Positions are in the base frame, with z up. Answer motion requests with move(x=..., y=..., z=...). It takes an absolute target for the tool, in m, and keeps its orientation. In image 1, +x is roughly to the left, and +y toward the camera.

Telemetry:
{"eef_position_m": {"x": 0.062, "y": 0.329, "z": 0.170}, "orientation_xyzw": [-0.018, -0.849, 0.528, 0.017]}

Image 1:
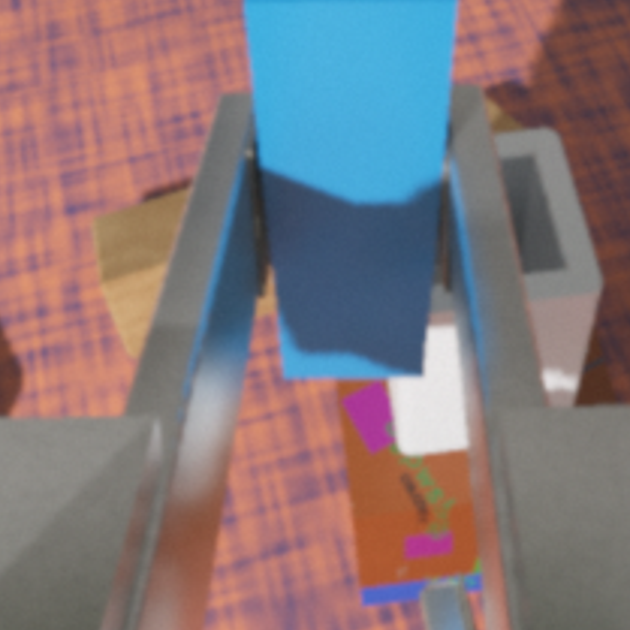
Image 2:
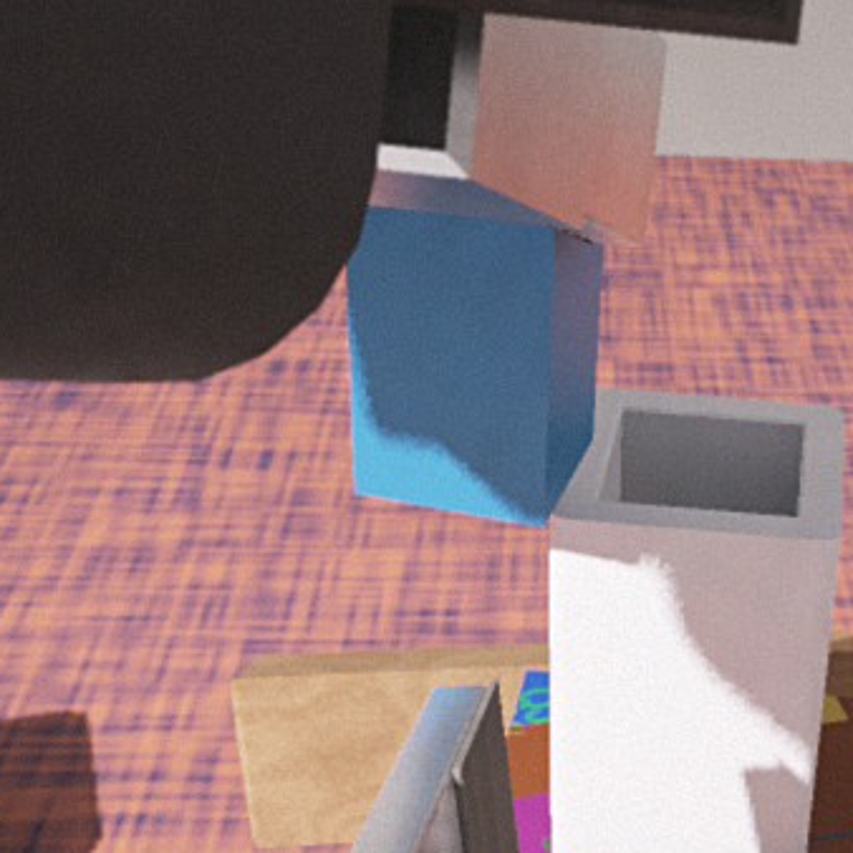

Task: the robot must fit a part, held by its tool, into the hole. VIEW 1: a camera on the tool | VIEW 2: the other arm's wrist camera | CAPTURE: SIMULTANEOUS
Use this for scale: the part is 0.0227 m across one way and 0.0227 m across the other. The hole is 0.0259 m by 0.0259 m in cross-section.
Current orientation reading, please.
[-0.018, -0.849, 0.528, 0.017]
